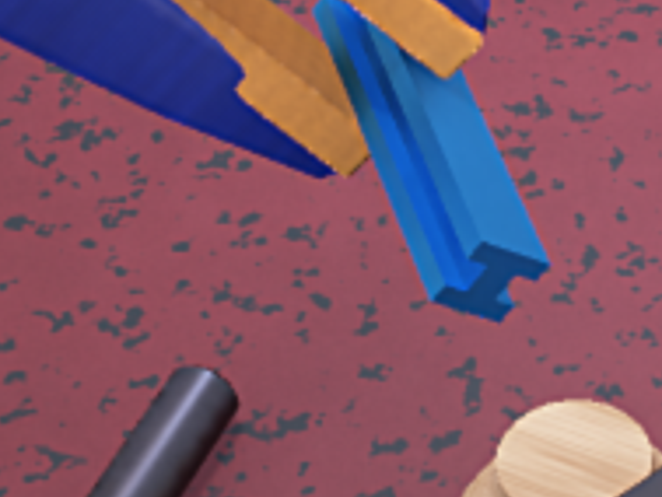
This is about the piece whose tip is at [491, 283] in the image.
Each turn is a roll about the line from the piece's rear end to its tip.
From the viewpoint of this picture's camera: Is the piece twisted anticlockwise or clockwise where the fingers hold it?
anticlockwise
